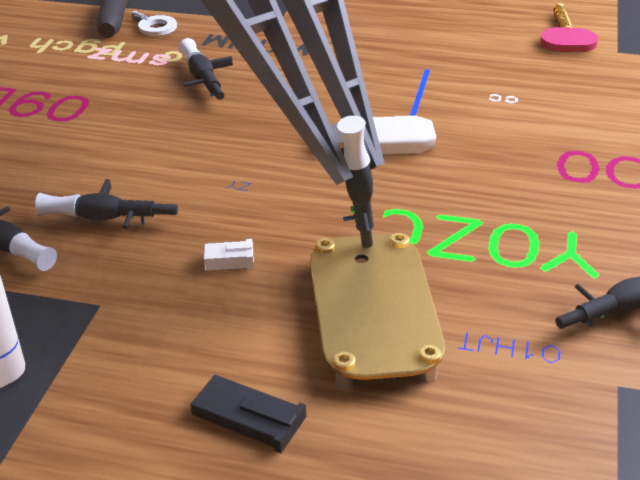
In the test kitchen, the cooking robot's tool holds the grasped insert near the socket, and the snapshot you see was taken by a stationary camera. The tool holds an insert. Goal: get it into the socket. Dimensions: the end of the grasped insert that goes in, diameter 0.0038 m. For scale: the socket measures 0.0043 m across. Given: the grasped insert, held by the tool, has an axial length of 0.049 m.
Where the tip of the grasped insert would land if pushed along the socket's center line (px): (367, 246)
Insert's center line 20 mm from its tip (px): (361, 198)
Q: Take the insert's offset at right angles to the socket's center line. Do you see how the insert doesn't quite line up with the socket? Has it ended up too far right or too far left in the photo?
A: It's ended up too far right.
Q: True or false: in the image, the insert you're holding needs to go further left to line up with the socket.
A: True
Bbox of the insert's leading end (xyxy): [361, 240, 373, 248]
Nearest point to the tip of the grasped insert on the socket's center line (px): (361, 256)
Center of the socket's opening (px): (361, 258)
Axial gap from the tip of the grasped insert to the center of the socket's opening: 1 mm
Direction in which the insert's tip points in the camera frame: [0.13, 0.71, 0.69]
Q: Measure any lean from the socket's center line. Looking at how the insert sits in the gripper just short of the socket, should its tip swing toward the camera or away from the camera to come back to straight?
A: Its tip should swing 6.7° toward the camera.
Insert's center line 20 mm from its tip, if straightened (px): (368, 194)
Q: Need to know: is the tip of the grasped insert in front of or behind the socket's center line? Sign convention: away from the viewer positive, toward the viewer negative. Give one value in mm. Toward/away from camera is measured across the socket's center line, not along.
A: 6
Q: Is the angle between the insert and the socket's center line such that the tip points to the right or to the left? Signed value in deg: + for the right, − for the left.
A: 6.2
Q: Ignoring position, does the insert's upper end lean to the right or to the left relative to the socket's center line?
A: Left
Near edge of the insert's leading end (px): (367, 248)
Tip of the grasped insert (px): (367, 244)
